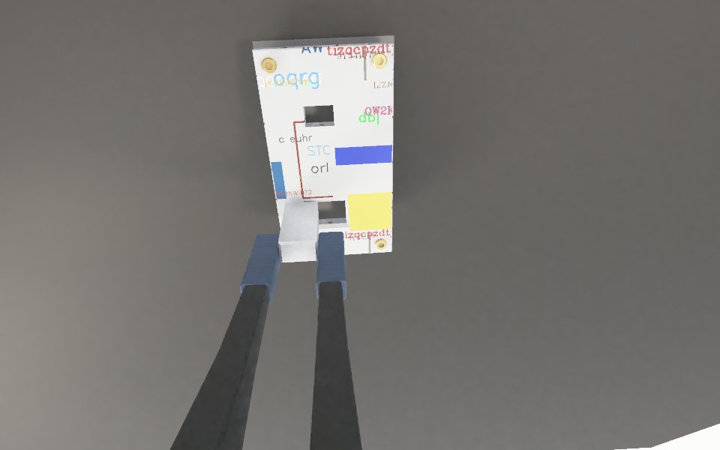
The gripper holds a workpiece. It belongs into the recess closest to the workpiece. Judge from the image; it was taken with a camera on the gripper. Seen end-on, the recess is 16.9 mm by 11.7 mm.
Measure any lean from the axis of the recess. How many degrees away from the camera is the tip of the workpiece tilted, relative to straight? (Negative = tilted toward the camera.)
2°
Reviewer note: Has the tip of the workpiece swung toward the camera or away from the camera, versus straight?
The tip has swung 2° away from the camera.
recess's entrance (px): (327, 214)
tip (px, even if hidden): (302, 210)
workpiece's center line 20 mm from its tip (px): (300, 232)
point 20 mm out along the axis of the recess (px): (326, 237)
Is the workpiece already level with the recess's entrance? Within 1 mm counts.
yes
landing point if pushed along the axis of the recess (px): (302, 210)
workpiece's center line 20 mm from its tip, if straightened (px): (299, 233)
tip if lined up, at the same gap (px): (327, 214)
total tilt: 2°
